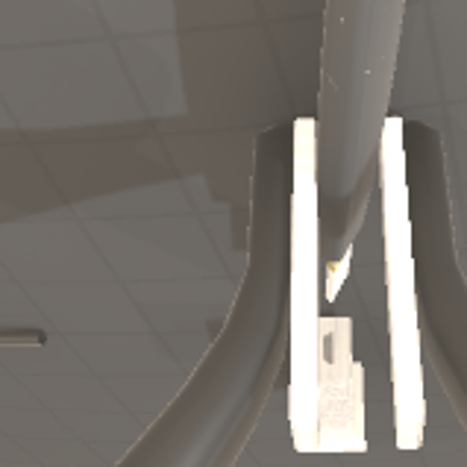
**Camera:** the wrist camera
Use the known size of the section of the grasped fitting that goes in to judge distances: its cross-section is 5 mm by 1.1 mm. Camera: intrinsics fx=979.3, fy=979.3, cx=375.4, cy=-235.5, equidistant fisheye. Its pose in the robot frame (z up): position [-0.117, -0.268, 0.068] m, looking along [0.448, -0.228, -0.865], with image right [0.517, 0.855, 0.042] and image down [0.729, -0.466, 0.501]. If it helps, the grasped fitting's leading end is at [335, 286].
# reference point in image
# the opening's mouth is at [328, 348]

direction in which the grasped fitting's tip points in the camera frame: [-0.08, 0.86, 0.50]
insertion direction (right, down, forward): [0.00, 0.87, 0.50]
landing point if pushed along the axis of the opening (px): [339, 352]
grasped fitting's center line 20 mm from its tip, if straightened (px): [330, 196]
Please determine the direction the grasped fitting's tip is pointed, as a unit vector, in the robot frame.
[0.81, -0.59, 0.00]
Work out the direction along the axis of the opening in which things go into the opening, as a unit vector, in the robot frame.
[0.85, -0.52, 0.00]
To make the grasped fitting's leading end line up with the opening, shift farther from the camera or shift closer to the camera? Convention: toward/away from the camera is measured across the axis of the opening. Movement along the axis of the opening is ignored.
farther
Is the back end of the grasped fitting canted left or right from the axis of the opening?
right
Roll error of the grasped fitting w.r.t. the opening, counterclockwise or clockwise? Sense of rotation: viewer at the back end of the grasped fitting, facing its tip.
clockwise
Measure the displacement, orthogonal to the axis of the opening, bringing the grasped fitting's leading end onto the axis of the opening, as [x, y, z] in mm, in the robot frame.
[-0.8, -1.3, -0.6]
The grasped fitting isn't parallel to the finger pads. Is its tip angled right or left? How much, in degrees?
5° left
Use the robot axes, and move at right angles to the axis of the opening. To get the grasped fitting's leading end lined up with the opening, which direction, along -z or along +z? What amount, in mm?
0.6 mm -z
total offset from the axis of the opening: 1.6 mm
